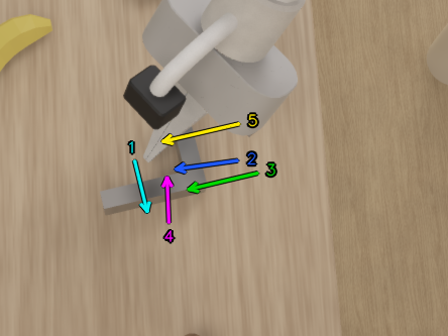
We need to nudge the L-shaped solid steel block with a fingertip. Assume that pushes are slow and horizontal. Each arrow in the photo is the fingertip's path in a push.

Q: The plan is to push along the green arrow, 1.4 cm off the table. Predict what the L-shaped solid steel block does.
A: It slides, and turns clockwise by about 15° (seen from above).
